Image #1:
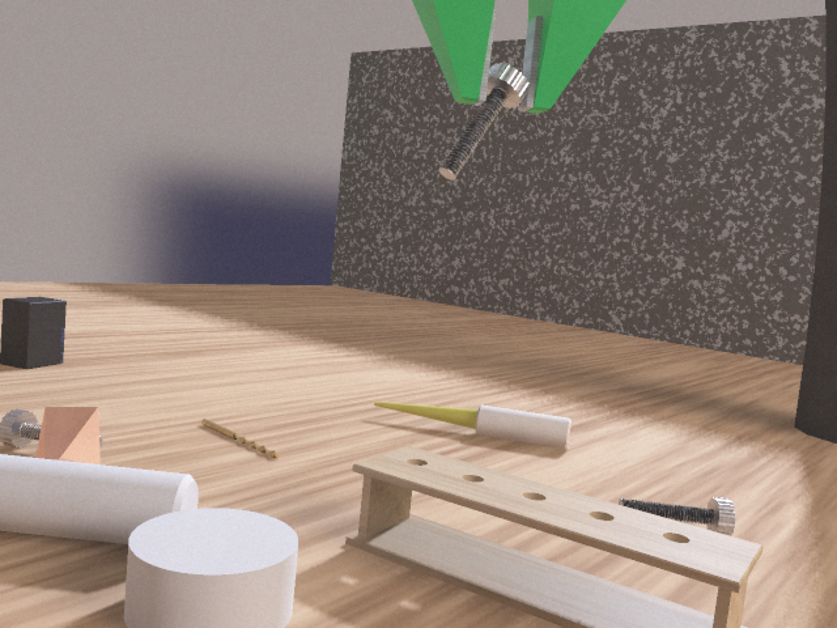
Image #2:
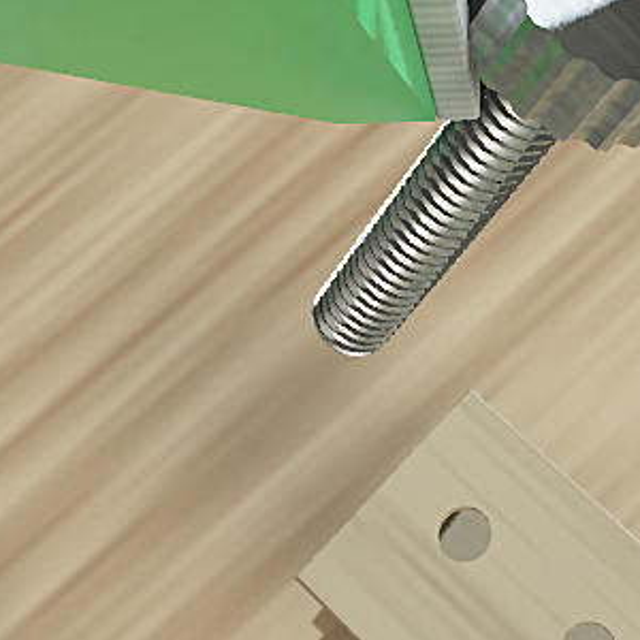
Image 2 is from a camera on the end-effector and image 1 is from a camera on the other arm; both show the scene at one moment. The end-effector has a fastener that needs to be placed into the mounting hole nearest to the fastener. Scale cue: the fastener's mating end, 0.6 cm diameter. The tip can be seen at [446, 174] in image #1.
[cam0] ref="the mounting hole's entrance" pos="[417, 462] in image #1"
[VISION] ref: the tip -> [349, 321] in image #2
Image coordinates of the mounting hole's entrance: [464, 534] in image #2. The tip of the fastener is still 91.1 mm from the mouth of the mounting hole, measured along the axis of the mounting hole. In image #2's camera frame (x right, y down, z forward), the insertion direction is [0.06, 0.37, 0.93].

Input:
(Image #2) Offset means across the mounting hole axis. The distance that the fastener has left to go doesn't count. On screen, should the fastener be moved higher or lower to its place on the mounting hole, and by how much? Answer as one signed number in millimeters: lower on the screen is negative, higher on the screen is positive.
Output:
-1 mm

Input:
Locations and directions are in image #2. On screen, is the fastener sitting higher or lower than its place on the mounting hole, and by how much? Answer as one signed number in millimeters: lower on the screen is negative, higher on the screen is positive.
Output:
+1 mm

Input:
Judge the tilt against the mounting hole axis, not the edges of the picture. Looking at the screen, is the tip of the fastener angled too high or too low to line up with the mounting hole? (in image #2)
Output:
Too low

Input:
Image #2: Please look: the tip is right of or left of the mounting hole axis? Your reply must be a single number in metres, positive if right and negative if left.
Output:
0.000

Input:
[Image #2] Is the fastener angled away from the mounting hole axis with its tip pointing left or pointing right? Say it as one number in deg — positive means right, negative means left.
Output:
-29

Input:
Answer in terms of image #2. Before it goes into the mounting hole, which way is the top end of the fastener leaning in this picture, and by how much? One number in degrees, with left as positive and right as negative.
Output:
-29°
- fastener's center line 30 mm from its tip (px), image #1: [495, 100]
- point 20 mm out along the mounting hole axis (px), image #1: [423, 400]
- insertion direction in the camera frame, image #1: [-0.10, 0.99, 0.10]
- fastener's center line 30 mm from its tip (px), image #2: [543, 76]
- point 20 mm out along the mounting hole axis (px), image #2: [448, 507]
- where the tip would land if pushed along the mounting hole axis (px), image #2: [464, 523]
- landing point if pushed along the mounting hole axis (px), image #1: [416, 460]

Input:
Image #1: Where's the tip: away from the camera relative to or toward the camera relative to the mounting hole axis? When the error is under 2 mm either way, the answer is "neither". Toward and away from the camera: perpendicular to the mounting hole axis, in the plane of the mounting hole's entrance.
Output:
neither

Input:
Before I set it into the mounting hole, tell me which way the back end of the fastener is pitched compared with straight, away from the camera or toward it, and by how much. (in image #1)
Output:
Away from the camera by 21°
